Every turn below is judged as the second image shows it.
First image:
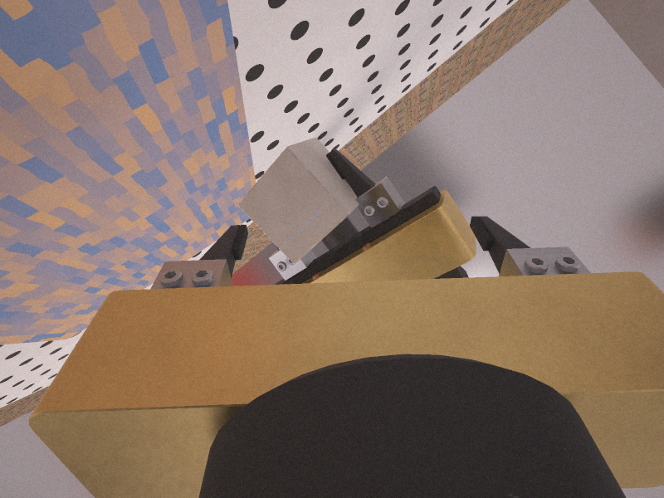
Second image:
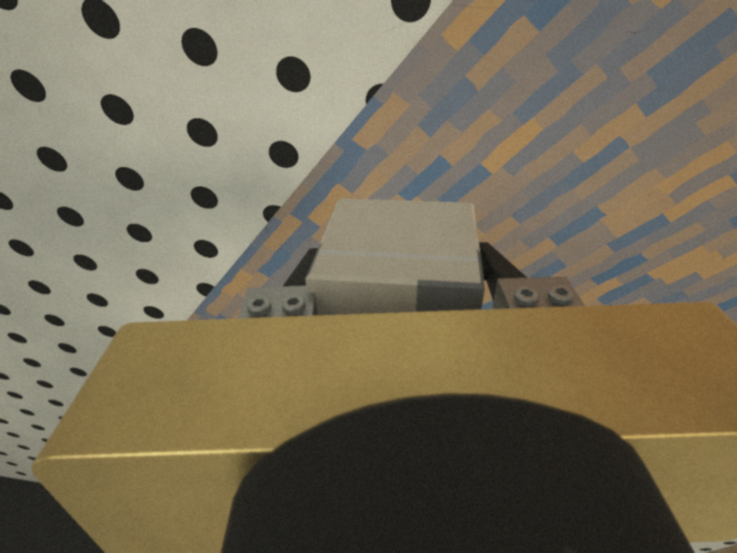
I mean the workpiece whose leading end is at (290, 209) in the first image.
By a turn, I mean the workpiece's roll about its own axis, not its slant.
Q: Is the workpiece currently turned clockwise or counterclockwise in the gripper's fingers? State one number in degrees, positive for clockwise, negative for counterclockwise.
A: 9
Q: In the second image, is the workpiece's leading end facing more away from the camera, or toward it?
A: Away
